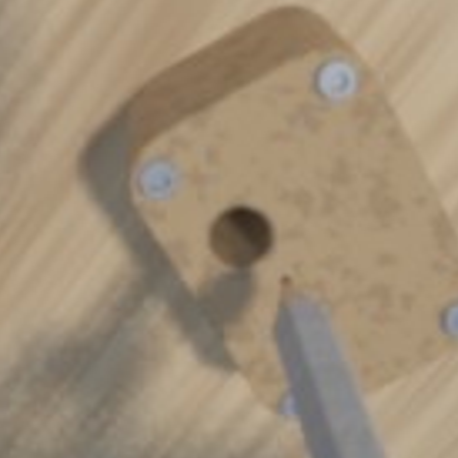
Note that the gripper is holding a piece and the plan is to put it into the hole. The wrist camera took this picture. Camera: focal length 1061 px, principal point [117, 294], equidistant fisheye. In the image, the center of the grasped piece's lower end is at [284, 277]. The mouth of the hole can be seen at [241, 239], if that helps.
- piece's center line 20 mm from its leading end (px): [310, 348]
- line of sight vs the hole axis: 23°
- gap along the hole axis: 12.6 mm
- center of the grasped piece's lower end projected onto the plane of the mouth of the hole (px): [273, 243]

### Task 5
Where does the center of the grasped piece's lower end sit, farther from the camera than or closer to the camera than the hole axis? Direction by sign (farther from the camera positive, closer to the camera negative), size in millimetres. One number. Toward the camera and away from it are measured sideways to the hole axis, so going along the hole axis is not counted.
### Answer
+2.1

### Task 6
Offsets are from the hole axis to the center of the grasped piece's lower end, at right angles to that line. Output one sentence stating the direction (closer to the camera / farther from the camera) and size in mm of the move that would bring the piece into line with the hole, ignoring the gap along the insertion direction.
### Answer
Move it 2.1 mm closer to the camera.
